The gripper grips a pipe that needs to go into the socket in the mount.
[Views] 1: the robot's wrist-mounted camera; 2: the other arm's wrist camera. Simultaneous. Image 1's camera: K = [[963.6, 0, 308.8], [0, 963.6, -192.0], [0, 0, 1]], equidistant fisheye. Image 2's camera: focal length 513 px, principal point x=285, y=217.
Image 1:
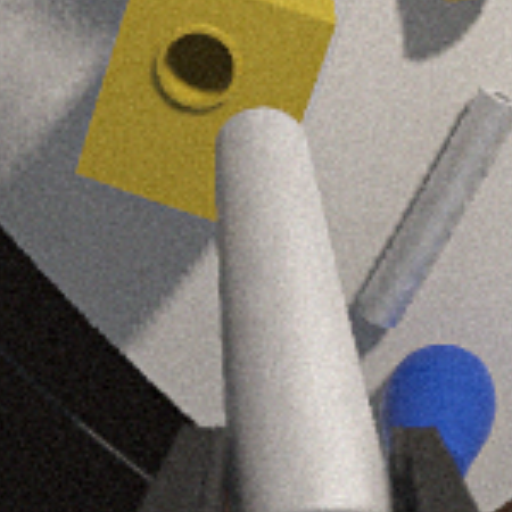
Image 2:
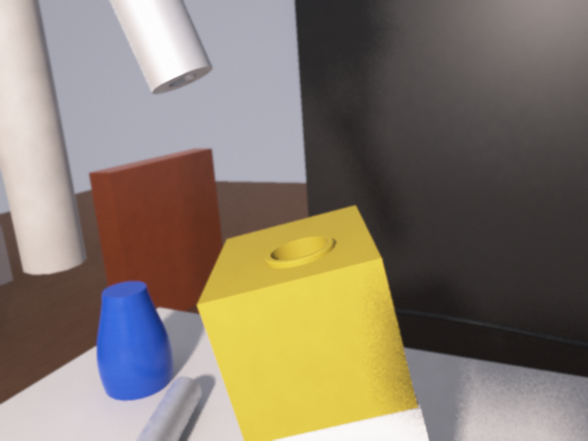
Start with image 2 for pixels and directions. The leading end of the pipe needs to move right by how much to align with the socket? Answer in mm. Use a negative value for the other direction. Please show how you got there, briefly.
Leading end at x=182, y=80, socket at x=298, y=247
Gap along the axis ≈ 58.8 mm
Pushed straight in, it lands at x=241, y=267
Its miss has a component of 60.2 px left
Scale that way ≈ 3.17 px/mm
Offset = 60.2 / 3.17 = 19.0 mm
=> 19.0

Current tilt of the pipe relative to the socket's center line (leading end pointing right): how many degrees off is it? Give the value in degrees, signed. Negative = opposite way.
7

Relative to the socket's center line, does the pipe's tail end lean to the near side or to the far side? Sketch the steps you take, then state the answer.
Leading end at x=182, y=80
20 mm back along its center line: x=152, y=13
If it were straight, that would be at x=159, y=8
The difference has a component of 1.7 px to the far side
At about 0.8 px/mm, that's 1.7 / 0.8 = 2.1 mm
Its tail end leans asin(2.1 / 20) = 6° that way, so its leading end points to the near side
=> Far side

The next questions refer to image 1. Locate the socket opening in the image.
x=198, y=67

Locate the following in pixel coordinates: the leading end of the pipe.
x=260, y=149

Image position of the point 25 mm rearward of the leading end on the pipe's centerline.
x=269, y=212

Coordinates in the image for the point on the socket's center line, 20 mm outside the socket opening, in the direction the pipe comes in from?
x=188, y=89

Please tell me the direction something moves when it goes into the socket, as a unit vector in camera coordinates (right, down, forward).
[0.00, 0.00, 1.00]

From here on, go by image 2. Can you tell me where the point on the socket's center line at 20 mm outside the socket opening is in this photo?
x=281, y=188

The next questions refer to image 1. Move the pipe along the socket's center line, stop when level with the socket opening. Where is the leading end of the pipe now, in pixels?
x=271, y=71
